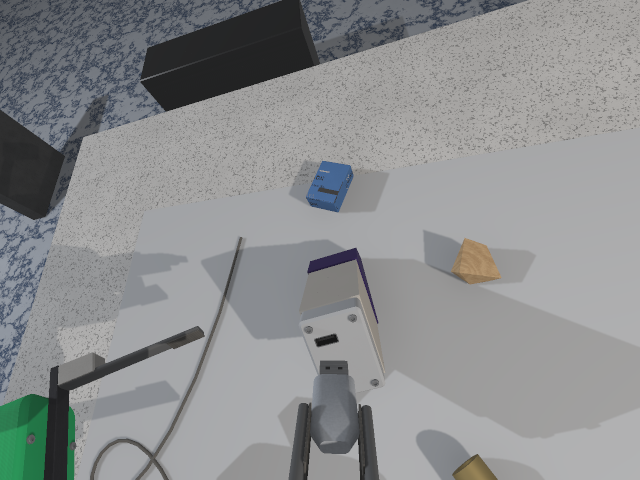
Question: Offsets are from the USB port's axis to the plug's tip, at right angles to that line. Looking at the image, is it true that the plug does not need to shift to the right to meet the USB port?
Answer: Yes
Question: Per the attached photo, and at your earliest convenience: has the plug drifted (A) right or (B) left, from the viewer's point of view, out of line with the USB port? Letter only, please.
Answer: A
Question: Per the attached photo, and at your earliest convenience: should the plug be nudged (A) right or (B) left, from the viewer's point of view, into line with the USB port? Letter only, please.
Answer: B
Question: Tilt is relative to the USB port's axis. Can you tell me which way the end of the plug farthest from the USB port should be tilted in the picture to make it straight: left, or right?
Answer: Left
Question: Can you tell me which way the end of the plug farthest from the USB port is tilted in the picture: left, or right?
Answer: Right
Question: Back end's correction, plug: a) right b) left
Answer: b
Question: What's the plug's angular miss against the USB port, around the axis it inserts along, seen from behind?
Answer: 19 degrees clockwise
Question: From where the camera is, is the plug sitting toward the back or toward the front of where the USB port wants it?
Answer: front
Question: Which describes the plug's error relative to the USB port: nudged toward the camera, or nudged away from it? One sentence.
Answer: It's nudged toward the camera.
